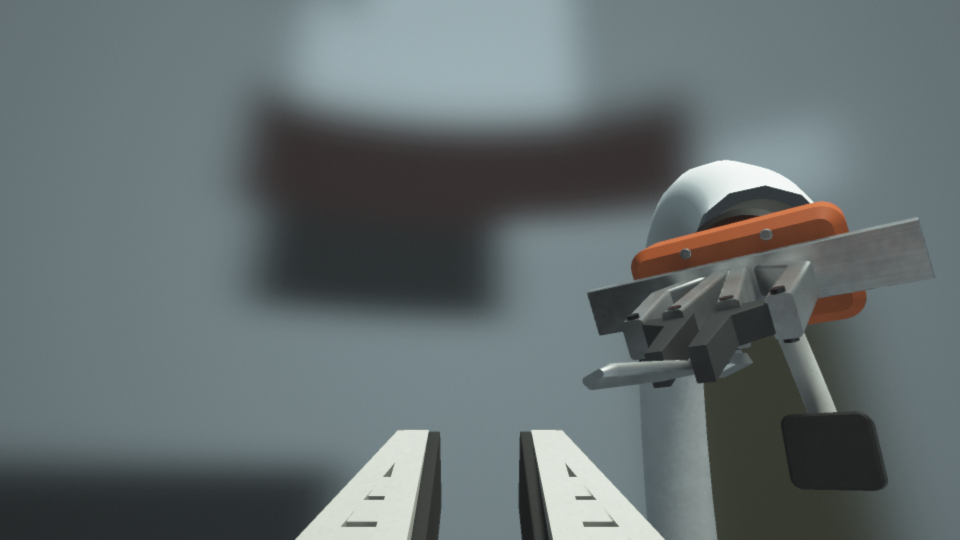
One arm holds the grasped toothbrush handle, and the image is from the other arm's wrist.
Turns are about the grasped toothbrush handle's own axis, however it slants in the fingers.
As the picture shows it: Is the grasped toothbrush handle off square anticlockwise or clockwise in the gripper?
anticlockwise
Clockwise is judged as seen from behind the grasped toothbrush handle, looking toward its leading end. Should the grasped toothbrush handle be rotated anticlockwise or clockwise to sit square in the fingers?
anticlockwise
